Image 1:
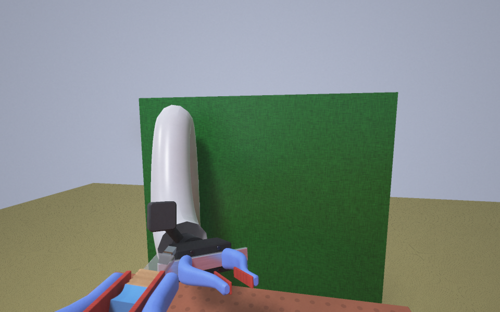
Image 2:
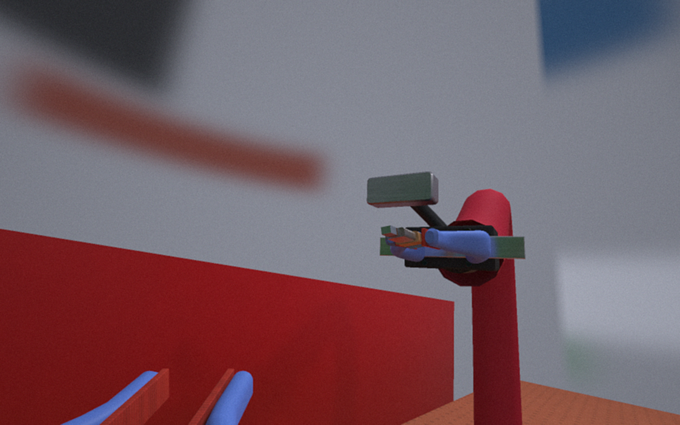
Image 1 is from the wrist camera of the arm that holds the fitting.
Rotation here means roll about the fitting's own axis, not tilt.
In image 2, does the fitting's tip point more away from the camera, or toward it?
Toward
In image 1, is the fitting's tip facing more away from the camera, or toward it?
Away
